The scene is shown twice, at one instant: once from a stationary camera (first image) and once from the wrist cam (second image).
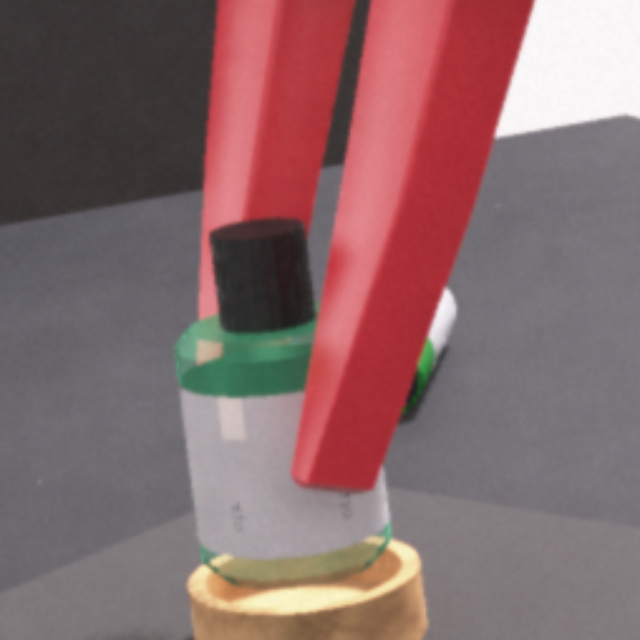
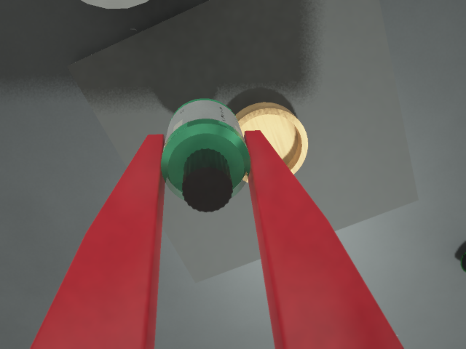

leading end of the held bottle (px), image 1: (298, 562)
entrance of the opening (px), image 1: (303, 572)
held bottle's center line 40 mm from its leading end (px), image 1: (260, 256)
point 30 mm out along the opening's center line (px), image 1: (276, 360)
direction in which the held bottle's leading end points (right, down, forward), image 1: [0.13, 0.98, 0.13]
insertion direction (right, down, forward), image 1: [0.13, 0.98, 0.14]
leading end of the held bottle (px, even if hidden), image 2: (204, 132)
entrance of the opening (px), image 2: (267, 148)
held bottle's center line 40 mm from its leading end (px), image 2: (207, 183)
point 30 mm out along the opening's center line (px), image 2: (283, 183)
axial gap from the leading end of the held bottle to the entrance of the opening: 10 mm
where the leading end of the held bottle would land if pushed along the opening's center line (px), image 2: (203, 123)
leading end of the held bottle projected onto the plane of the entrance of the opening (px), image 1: (307, 639)
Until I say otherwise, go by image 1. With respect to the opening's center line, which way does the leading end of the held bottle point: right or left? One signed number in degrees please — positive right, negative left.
0
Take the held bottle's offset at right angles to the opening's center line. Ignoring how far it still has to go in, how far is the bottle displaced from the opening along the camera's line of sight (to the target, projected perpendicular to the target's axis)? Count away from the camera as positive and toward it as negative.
-26 mm
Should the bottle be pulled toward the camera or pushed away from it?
pushed
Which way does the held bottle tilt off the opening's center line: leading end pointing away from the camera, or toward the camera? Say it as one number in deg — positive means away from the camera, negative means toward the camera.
0
